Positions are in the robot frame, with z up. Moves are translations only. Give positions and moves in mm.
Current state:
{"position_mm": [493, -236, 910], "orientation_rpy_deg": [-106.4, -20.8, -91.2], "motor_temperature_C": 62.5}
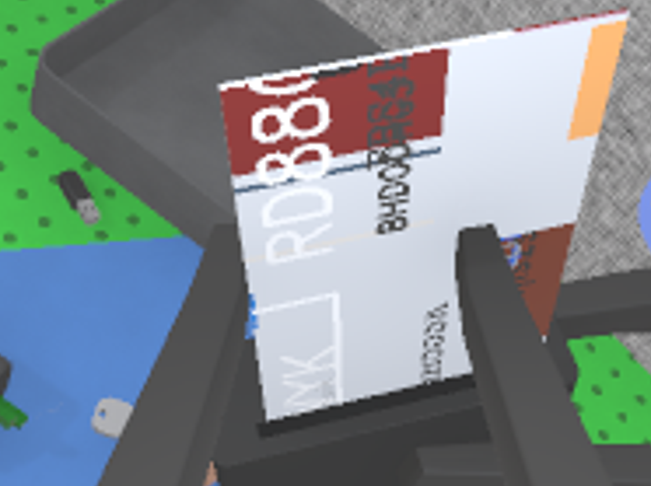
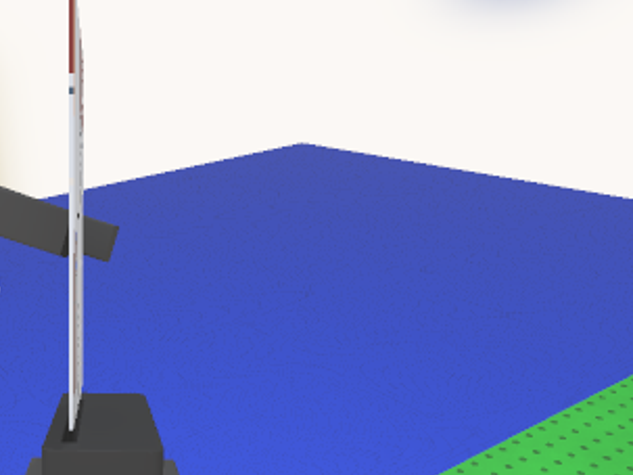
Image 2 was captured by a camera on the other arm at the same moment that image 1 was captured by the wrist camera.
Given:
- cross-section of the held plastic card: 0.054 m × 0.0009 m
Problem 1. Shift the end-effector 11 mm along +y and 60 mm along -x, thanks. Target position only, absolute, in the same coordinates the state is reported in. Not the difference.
[433, -225, 910]
